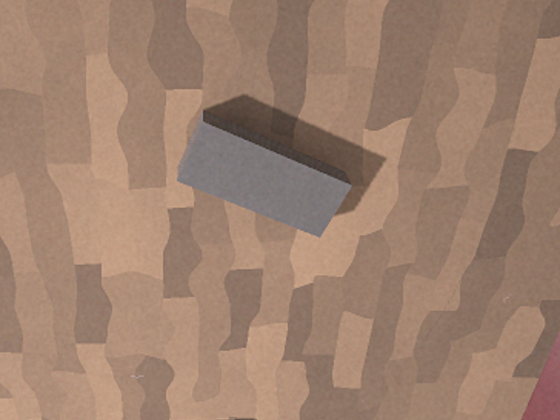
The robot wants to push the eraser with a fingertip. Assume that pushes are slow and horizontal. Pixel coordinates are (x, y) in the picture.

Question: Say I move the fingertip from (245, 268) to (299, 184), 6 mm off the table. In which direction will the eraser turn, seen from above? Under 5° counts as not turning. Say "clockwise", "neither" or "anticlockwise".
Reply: anticlockwise
